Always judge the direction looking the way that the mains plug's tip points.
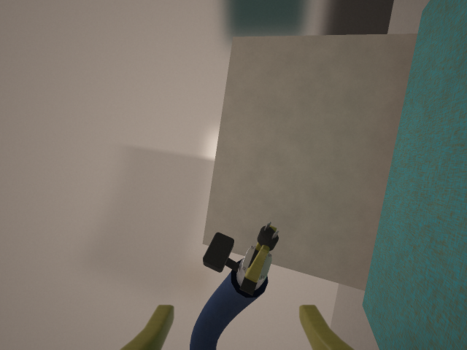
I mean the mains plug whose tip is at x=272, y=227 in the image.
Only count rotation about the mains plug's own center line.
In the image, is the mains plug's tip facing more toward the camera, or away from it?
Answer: toward
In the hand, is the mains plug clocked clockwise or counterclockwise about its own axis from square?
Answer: counterclockwise
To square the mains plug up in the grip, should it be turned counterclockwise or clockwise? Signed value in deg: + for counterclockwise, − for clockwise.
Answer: -30
